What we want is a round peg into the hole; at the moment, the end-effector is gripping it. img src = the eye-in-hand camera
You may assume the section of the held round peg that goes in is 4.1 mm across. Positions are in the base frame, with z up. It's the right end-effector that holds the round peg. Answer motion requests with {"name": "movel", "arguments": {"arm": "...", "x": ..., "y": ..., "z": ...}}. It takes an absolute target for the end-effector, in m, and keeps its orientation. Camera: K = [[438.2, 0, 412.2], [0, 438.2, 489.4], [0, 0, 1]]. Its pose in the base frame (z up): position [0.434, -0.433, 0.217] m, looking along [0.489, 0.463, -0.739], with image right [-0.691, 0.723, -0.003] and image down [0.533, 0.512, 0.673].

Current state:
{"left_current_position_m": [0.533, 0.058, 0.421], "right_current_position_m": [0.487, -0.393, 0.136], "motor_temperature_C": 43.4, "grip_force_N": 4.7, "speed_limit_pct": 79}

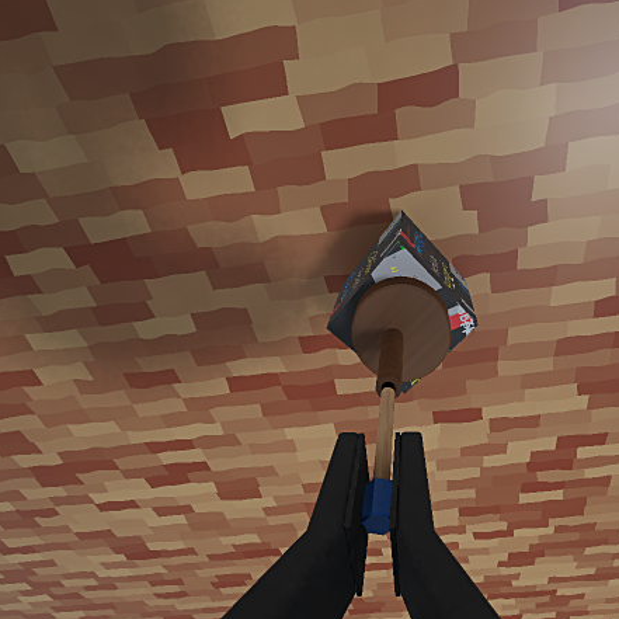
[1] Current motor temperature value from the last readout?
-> 43.4 C
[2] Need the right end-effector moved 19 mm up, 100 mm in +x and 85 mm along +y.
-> {"name": "movel", "arguments": {"arm": "right", "x": 0.587, "y": -0.308, "z": 0.155}}
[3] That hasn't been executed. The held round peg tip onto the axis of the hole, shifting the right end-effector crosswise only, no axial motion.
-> {"name": "movel", "arguments": {"arm": "right", "x": 0.487, "y": -0.393, "z": 0.136}}
